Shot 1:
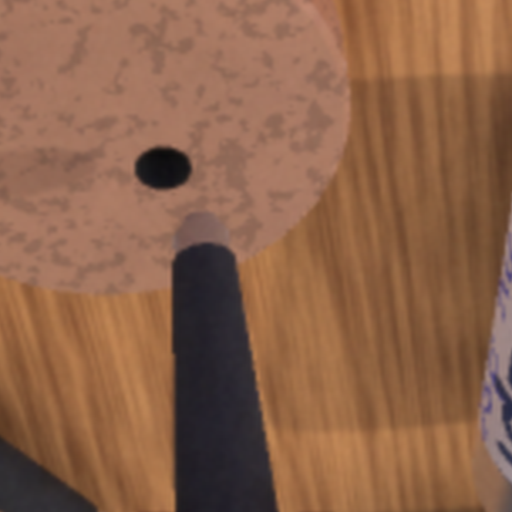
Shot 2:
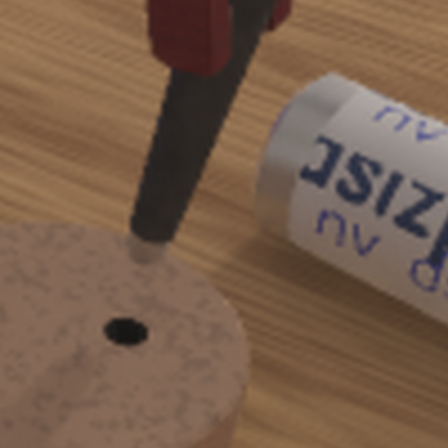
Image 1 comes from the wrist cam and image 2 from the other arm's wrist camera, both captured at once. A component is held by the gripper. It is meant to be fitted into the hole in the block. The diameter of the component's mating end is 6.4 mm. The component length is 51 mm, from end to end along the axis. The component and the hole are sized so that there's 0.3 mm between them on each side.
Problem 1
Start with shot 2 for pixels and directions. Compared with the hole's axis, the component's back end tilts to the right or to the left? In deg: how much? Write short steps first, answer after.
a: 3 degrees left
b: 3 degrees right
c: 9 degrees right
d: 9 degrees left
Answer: Tip at [141, 258]
30 mm back along its center line: [198, 96]
If it were straight, that would be at [167, 88]
The difference has a component of 31.8 px to the right
At about 7.1 px/mm, that's 31.8 / 7.1 = 4.5 mm
Its back end leans asin(4.5 / 30) = 9° that way, so its tip points to the left
Final answer: c

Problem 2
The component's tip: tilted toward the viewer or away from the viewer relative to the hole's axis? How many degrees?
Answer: 1 degree away

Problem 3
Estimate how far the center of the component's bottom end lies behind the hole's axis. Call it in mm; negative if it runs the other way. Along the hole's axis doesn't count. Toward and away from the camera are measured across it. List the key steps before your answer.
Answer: Shot 2: tip at [141, 258], hole at [126, 331]
Shot 1: tip at [200, 221], hole at [163, 168]
Let g be the gap along the axis, d the offset away from shot 2's camera, and s the offset to the right in shot 2
s ≈ 0.7 mm
In shot 2 it looks 11.5 mm out along the axis: 0.77 g + 0.63 d = 11.5
In shot 1 it looks 5.9 mm out along the axis: 0.67 g - 0.4 d + 0.62 s = 5.9
Solving: g = 11.0 mm, d = 4.8 mm
Final answer: 4.8
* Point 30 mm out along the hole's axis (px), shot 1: [158, 363]
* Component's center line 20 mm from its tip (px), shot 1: [213, 373]
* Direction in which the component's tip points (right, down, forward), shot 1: [-0.10, -0.63, 0.77]
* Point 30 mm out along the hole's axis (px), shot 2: [150, 171]
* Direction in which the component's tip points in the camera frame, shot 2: [-0.26, 0.72, 0.64]
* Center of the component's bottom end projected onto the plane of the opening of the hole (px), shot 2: [133, 313]
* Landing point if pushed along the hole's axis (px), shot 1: [199, 156]
